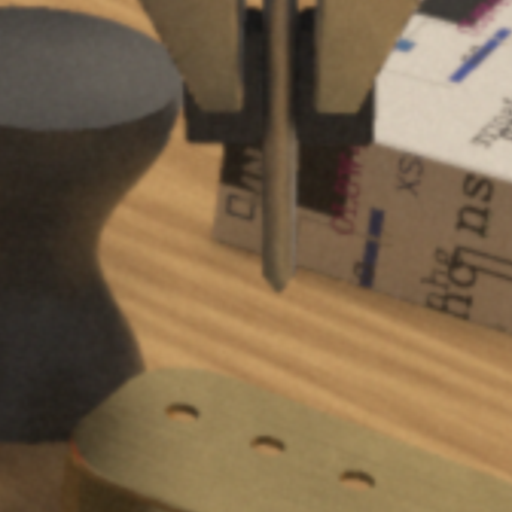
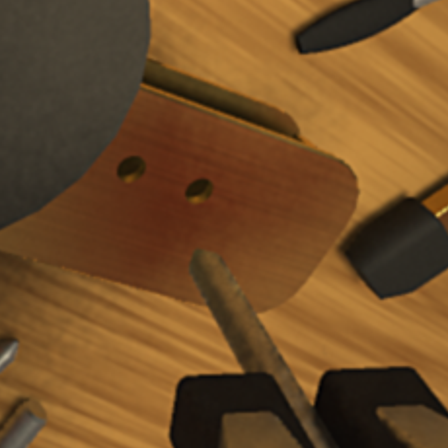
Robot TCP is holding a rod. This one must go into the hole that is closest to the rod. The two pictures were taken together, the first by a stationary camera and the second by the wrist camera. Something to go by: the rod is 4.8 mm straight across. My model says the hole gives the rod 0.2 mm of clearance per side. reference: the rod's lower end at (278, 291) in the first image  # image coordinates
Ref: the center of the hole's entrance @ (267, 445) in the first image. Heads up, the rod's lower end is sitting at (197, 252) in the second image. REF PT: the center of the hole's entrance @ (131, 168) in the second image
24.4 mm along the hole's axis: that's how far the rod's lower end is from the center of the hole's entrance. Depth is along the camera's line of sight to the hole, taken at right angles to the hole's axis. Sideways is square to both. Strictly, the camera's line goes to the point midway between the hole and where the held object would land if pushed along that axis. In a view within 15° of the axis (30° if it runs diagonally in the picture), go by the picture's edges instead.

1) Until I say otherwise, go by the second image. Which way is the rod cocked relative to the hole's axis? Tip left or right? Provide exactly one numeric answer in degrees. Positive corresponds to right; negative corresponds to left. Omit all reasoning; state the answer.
5
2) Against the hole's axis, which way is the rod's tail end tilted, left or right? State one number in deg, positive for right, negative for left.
-5
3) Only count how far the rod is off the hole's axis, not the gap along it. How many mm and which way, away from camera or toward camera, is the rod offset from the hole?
3.4 mm toward the camera.
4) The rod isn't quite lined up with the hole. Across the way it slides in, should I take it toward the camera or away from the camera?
away
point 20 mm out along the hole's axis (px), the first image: (284, 329)
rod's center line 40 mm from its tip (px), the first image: (280, 36)
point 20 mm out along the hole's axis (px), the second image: (190, 247)
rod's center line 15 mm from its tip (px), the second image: (246, 335)
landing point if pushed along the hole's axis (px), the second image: (124, 154)
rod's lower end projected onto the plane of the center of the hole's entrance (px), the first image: (257, 433)
